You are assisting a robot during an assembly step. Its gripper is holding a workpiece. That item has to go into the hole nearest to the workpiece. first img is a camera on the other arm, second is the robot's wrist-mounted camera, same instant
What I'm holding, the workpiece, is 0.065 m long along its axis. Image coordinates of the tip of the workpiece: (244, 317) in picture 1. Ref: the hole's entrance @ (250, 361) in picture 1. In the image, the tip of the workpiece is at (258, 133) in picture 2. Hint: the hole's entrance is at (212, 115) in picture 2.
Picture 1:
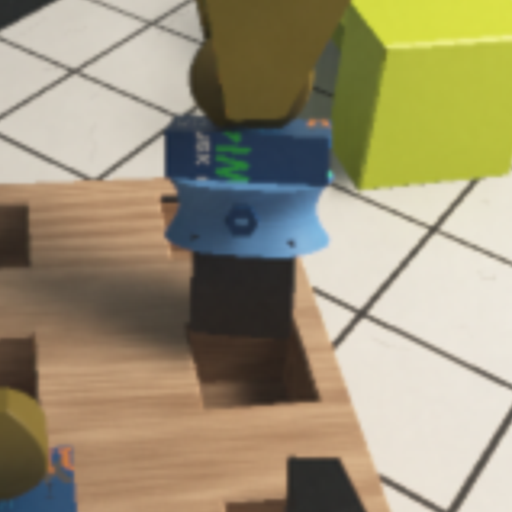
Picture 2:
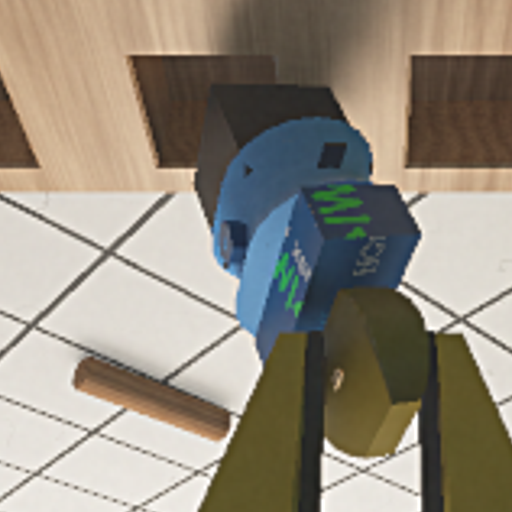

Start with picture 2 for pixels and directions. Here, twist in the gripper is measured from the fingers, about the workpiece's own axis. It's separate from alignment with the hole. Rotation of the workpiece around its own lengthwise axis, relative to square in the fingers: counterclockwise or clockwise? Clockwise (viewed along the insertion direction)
Clockwise
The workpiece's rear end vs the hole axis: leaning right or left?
Right
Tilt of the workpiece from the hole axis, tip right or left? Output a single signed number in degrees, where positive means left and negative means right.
20
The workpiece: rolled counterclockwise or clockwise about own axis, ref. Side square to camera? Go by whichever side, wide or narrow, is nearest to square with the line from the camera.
Clockwise
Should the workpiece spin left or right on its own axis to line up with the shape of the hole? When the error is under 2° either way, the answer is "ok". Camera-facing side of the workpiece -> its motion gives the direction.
Left
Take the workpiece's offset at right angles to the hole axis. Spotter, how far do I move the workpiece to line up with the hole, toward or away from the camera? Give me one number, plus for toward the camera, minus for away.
-2 mm
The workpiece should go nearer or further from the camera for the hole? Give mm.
Further, 2 mm.
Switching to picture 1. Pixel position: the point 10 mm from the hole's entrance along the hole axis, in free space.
(254, 328)
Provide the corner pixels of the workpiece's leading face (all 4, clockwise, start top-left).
(204, 297), (292, 303), (287, 339), (192, 333)
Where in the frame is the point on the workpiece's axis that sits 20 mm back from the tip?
(246, 233)
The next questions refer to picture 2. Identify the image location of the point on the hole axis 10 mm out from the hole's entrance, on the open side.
(206, 153)
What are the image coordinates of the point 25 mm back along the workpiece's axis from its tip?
(302, 230)
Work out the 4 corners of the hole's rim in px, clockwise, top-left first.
(129, 58), (273, 58), (285, 166), (158, 166)
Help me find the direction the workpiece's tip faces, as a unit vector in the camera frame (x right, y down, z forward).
[-0.36, -0.78, 0.51]
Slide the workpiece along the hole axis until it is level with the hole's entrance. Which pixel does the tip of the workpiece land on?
(260, 115)
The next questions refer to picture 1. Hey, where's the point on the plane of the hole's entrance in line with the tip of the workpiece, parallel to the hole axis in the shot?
(242, 333)
